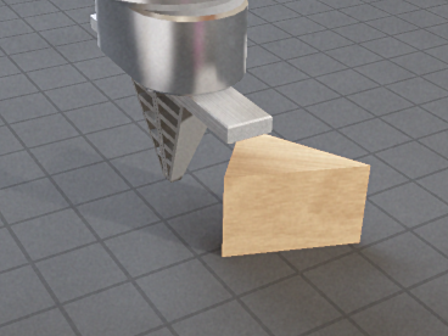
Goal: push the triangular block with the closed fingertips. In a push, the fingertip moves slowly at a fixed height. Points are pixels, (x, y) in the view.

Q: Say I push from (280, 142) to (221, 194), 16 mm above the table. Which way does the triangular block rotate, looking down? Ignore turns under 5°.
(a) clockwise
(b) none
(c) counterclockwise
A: c
